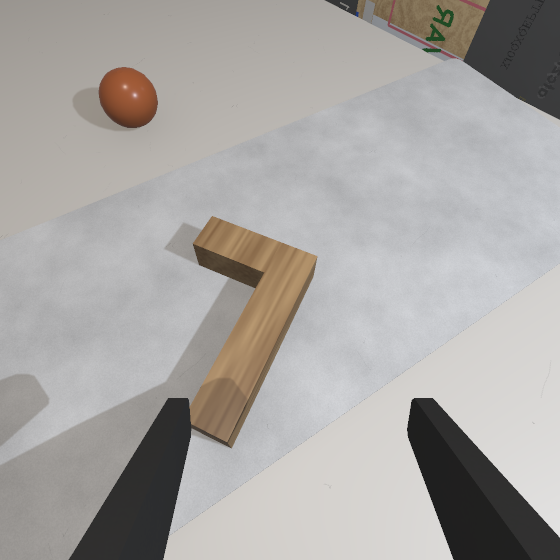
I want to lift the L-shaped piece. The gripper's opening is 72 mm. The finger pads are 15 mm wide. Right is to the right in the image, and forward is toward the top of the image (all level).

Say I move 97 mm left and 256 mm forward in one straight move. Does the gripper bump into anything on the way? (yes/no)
no

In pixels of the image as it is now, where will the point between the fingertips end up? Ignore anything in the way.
[143, 9]

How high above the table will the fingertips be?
93 mm
